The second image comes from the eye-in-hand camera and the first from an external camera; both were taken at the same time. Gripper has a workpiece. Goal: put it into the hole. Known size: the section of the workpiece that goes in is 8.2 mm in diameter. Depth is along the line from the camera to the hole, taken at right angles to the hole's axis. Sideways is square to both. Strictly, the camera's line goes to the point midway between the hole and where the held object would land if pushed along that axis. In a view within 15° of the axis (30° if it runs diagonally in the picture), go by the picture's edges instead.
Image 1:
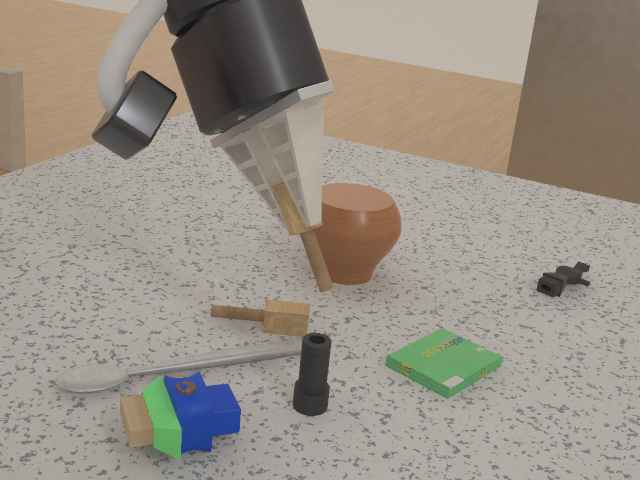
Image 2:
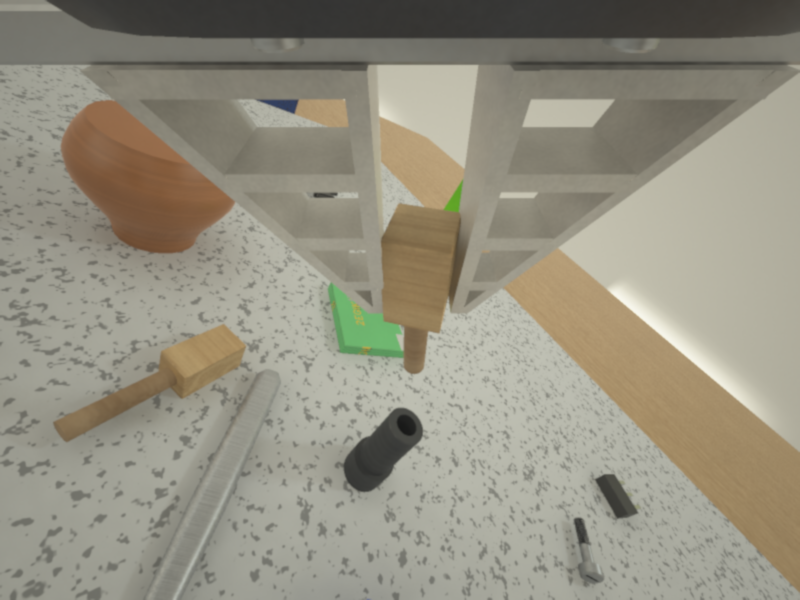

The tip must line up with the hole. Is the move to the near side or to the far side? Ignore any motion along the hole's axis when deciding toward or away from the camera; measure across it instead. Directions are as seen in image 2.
near side

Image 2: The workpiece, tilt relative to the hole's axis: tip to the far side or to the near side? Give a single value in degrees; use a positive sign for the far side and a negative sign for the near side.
27.0

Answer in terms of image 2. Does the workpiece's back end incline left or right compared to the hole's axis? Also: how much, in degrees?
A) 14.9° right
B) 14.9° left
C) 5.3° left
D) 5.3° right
B

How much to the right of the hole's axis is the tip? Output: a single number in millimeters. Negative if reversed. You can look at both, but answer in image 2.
-13.8

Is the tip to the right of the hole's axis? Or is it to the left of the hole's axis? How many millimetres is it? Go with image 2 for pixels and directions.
left, 13.8 mm
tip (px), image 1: (326, 290)
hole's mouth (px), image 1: (317, 339)
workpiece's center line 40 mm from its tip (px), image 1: (303, 223)
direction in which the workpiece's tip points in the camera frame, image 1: [0.33, 0.94, 0.07]
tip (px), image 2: (413, 364)
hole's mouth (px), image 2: (406, 424)
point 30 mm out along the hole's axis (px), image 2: (446, 384)
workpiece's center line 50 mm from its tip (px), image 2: (419, 273)
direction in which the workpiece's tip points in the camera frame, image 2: [0.00, 0.65, 0.76]
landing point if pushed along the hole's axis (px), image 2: (385, 398)
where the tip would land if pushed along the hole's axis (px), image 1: (322, 328)
